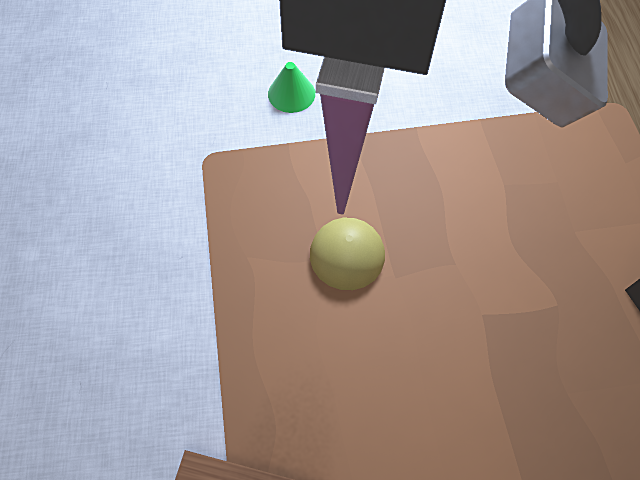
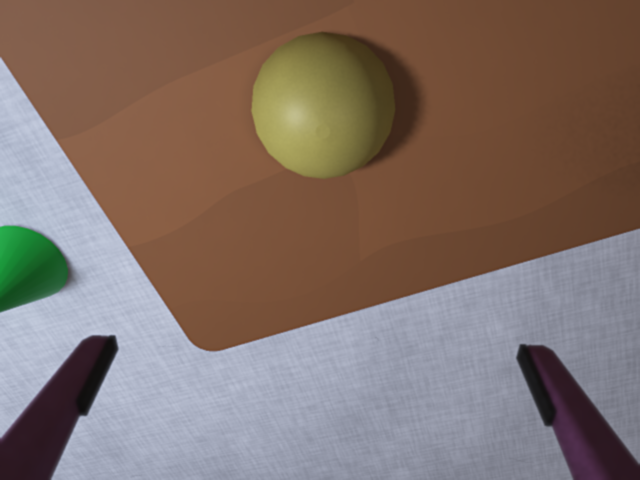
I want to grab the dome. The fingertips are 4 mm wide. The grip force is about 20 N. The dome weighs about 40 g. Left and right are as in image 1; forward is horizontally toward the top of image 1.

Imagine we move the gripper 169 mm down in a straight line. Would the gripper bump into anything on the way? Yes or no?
Yes
